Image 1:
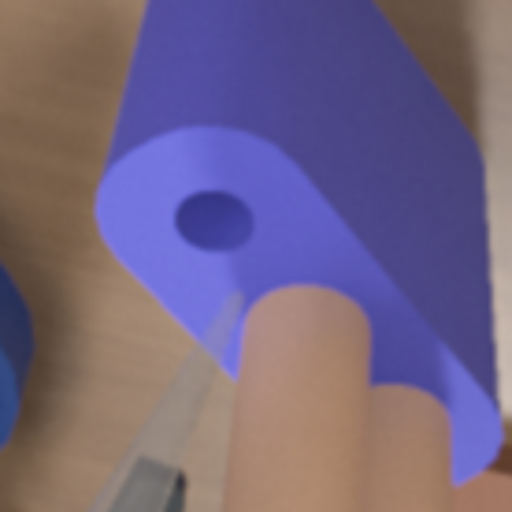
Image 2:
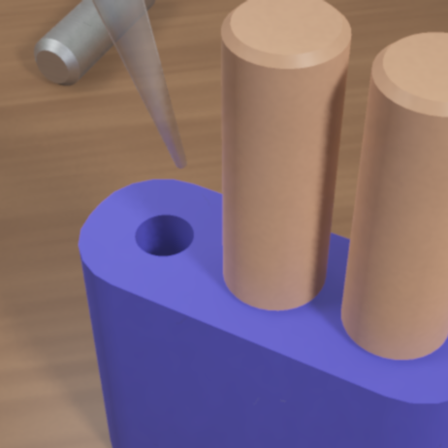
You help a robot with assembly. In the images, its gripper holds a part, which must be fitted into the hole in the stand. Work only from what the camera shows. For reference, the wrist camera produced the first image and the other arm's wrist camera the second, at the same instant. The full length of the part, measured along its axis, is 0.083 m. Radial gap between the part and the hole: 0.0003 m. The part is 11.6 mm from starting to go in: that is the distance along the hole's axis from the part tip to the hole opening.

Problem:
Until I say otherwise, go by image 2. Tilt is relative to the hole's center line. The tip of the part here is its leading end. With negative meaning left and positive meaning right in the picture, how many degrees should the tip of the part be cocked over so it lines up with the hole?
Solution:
-12.9°

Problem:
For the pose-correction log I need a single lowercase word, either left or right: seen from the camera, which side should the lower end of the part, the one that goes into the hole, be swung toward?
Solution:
left

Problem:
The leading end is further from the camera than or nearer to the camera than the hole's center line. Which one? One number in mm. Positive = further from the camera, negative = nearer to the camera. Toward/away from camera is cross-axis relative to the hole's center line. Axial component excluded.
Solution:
2

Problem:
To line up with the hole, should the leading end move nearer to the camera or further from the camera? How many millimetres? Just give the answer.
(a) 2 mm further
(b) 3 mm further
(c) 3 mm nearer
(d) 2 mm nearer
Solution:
d

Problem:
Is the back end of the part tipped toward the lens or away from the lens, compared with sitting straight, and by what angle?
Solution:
Toward the lens, 5.7°

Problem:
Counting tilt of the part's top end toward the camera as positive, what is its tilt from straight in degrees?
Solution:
5.7°

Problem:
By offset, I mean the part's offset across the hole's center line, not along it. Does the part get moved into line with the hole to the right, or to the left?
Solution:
left

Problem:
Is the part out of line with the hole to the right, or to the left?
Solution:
right

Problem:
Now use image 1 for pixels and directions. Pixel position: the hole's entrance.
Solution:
(214, 221)

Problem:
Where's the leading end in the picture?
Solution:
(236, 297)

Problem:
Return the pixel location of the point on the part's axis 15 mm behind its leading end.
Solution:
(181, 405)

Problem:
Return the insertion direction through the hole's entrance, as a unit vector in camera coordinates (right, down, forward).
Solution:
[0.00, -0.61, 0.79]

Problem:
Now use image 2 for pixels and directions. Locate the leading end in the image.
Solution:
(181, 164)

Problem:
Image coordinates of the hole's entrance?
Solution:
(164, 235)

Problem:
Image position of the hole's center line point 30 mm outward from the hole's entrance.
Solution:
(151, 55)

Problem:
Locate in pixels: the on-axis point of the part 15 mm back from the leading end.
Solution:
(150, 81)

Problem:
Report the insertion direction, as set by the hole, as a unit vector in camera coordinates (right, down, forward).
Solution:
[0.02, 0.69, 0.73]

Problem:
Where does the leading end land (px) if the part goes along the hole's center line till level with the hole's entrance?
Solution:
(184, 226)

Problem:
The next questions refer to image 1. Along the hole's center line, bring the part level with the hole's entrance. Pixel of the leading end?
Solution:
(246, 221)
